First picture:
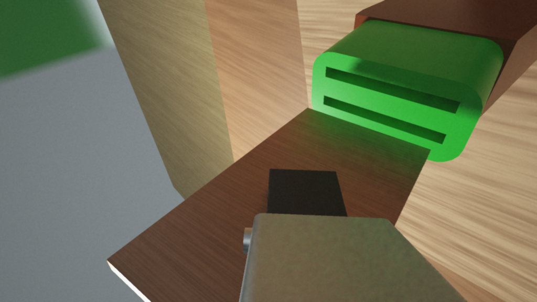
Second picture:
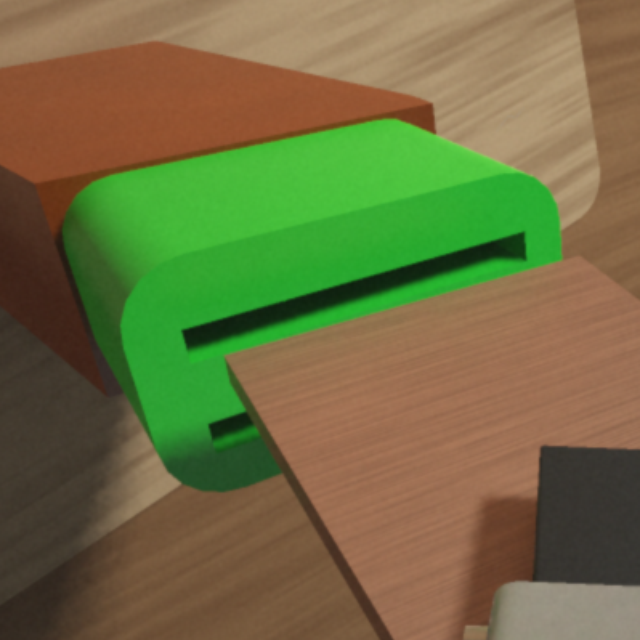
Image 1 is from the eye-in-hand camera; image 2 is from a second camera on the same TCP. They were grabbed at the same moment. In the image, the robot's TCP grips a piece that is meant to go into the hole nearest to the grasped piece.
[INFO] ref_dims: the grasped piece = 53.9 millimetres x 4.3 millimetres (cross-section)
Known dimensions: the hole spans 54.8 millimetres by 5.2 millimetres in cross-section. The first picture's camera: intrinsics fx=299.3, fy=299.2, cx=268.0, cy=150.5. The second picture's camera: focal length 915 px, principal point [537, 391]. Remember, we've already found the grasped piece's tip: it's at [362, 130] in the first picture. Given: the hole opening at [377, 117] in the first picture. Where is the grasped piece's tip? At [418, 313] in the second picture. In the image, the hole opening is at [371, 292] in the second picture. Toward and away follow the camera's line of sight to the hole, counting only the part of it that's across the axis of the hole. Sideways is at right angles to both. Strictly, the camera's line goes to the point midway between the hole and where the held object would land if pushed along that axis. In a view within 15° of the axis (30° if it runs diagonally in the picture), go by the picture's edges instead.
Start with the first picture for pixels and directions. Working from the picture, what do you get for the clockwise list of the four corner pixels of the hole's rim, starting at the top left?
[323, 95], [446, 134], [442, 144], [323, 104]

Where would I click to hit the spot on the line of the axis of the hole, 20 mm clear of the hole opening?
[358, 142]

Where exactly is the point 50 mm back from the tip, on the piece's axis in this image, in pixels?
[302, 198]

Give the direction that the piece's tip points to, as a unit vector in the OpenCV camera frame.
[0.59, -0.47, 0.66]

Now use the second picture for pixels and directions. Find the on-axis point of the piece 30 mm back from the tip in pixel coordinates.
[529, 430]

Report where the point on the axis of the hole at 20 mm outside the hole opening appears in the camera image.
[434, 340]

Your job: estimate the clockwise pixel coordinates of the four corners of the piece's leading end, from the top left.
[223, 354], [578, 254], [577, 279], [229, 382]

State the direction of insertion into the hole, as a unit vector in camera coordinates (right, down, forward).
[-0.55, -0.40, 0.73]

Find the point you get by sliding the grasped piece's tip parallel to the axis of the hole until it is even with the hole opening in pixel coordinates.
[382, 286]

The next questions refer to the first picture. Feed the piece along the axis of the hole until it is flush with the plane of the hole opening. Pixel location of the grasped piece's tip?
[373, 116]

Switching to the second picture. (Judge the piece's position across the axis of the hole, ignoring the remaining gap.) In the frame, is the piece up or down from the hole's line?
It's up from the line in the frame.

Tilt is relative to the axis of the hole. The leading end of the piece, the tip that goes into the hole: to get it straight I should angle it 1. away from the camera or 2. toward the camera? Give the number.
1

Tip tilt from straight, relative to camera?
4.3° toward the camera.

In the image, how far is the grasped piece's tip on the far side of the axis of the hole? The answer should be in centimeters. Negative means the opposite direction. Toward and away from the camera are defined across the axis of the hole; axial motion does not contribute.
0.10

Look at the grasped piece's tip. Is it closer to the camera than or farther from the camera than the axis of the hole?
Farther

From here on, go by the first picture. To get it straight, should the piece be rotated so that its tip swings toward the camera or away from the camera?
Toward the camera
